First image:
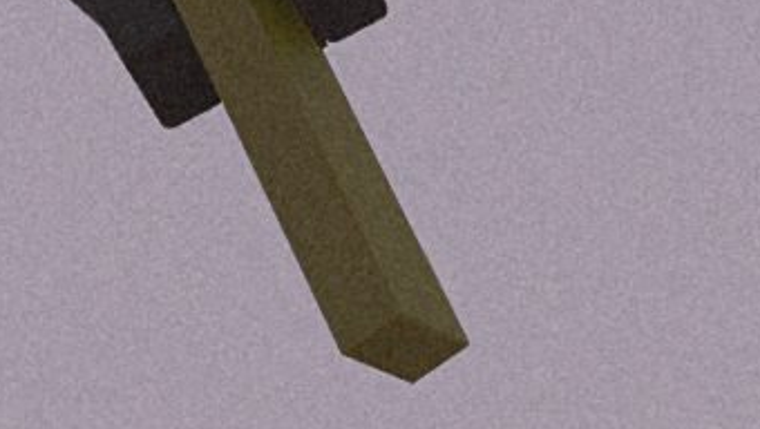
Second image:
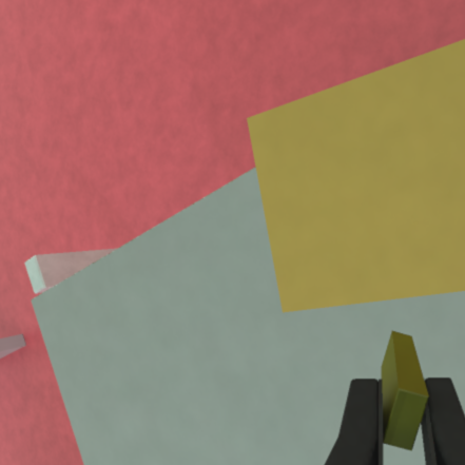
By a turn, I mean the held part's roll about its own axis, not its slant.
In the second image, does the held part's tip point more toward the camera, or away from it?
Away
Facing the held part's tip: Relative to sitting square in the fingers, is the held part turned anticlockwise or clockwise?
Anticlockwise
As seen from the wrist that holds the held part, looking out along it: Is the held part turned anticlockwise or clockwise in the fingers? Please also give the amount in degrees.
17° clockwise
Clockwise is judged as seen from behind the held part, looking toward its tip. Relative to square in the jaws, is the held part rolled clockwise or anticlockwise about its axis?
Clockwise
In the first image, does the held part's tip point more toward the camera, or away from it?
Toward
